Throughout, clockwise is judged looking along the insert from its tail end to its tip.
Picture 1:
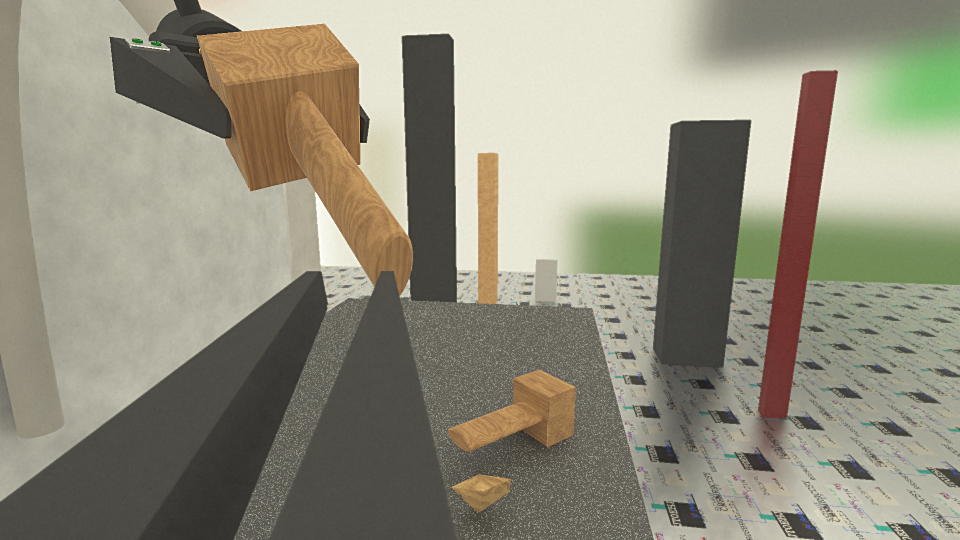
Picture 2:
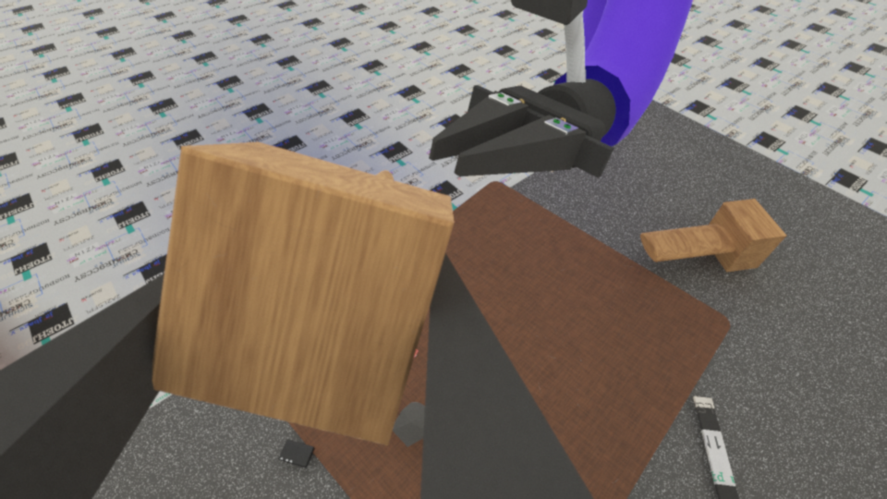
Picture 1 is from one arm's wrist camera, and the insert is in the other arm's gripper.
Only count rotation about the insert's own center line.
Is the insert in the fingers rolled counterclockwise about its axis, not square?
no
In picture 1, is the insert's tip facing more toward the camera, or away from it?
toward
